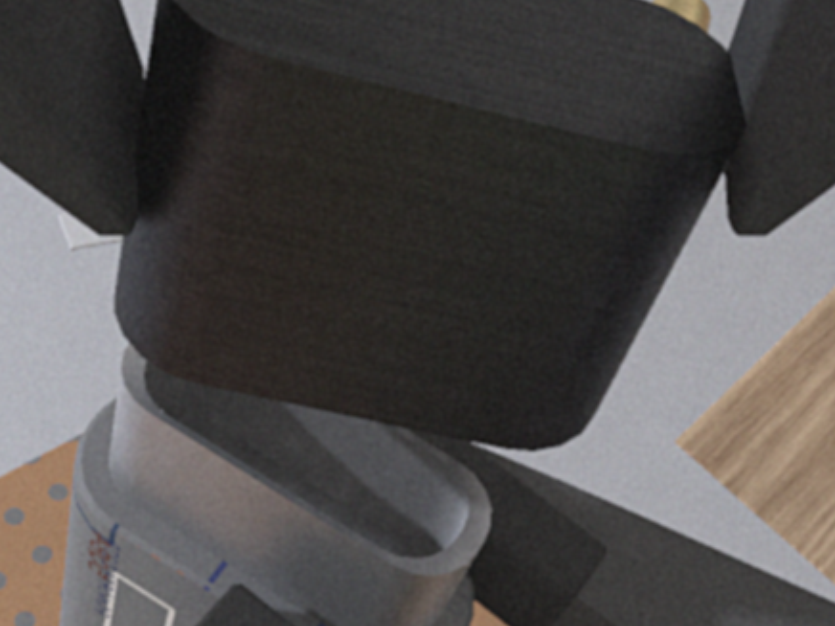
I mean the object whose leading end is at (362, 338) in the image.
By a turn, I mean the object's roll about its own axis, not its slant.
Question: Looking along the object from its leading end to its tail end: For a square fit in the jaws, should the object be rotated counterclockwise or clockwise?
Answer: Clockwise
